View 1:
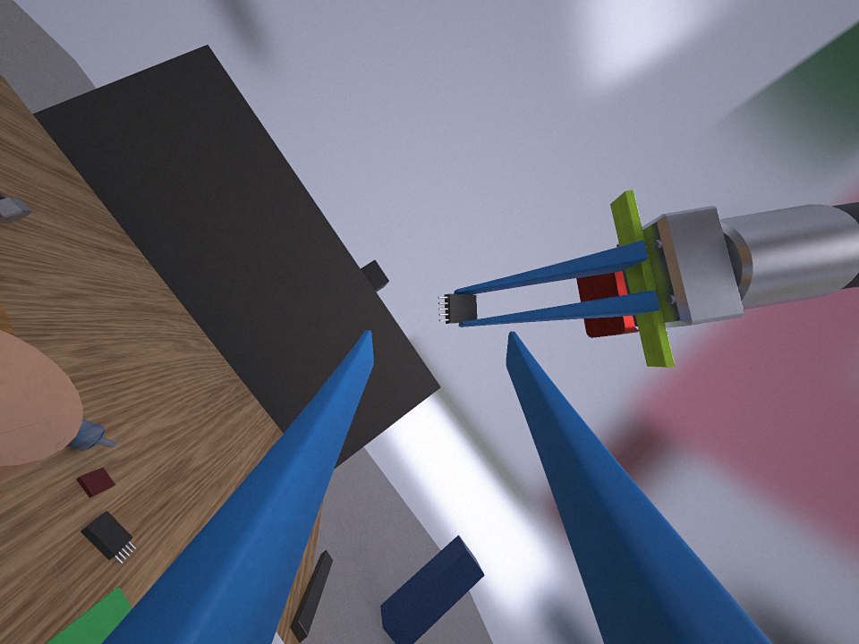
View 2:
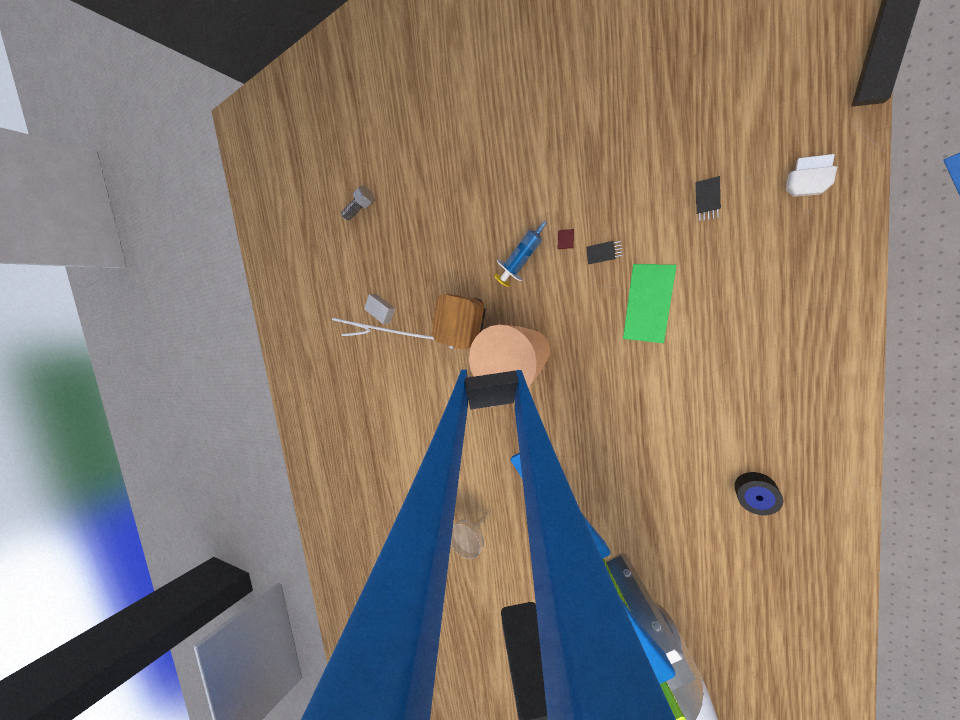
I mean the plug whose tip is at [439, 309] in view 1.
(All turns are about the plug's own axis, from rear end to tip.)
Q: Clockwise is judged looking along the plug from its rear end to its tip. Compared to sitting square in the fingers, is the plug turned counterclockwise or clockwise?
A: Counterclockwise

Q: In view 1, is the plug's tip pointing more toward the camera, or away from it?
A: Toward

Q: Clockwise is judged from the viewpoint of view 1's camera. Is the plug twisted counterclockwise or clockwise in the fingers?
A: Clockwise
